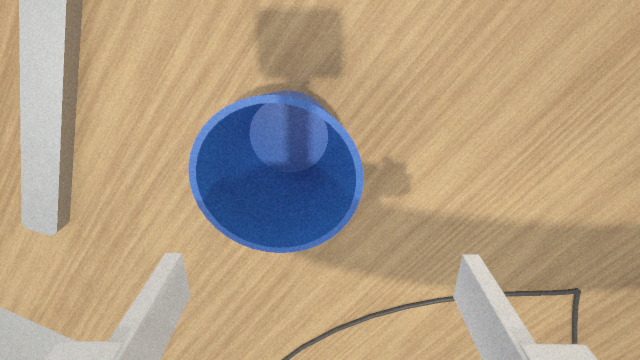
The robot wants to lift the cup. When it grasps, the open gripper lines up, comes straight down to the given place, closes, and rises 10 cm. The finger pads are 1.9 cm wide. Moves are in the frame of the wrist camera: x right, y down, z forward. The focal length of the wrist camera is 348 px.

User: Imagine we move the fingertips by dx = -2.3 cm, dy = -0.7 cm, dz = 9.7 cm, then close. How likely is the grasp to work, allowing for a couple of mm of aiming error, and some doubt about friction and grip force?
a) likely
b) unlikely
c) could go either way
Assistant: b

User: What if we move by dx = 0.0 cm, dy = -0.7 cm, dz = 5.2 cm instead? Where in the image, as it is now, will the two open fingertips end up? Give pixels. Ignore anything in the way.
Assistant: (227, 231) and (414, 232)

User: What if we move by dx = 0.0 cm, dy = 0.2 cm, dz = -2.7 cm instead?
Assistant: (149, 305) and (495, 307)

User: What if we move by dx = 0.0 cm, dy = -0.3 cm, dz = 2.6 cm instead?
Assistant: (210, 249) and (432, 250)

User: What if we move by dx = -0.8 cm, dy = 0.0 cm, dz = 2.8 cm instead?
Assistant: (193, 255) and (412, 256)

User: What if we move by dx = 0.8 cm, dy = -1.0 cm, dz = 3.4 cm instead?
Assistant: (234, 230) and (444, 231)

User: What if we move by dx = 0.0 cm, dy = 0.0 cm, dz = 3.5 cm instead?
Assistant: (217, 251) and (425, 252)

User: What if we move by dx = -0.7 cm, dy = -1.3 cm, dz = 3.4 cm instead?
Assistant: (201, 223) and (411, 224)
